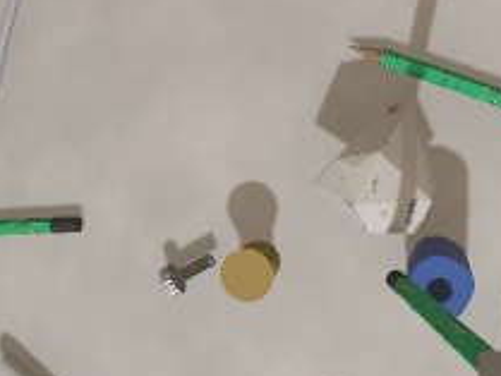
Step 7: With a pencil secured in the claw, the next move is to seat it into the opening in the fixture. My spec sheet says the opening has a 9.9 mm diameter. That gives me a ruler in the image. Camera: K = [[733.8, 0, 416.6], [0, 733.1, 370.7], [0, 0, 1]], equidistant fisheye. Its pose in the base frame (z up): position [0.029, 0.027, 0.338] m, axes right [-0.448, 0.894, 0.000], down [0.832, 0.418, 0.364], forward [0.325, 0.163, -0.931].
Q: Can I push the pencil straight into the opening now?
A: Not yet. Tilt the pencil's back end 14° left and 3° down in the image, pivoting on its leading end. Shift the pencil 16.6 mm right and 4.8 mm down in the image. Then guide it straight in.
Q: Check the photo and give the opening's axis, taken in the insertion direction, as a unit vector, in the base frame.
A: [0.00, 0.00, -1.00]
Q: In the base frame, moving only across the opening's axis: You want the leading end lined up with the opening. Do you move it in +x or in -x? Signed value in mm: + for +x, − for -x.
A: -3.2
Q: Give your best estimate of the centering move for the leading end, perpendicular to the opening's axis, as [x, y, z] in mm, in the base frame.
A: [-3.2, 17.0, 0.0]
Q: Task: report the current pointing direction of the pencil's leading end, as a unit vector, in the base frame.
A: [0.15, -0.19, -0.97]
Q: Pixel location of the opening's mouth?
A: (439, 290)
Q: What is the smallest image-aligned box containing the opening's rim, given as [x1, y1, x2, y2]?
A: [426, 278, 452, 303]
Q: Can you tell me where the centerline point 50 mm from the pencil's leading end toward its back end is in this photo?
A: (428, 308)
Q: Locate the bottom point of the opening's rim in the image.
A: (439, 303)
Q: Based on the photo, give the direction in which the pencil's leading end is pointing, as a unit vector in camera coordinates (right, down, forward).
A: [-0.23, -0.30, 0.92]
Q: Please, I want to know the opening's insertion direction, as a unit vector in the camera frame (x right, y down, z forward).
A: [0.00, -0.36, 0.93]
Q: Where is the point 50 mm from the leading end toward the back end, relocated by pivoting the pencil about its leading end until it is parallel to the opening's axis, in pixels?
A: (390, 318)
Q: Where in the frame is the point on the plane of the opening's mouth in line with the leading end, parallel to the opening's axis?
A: (395, 278)
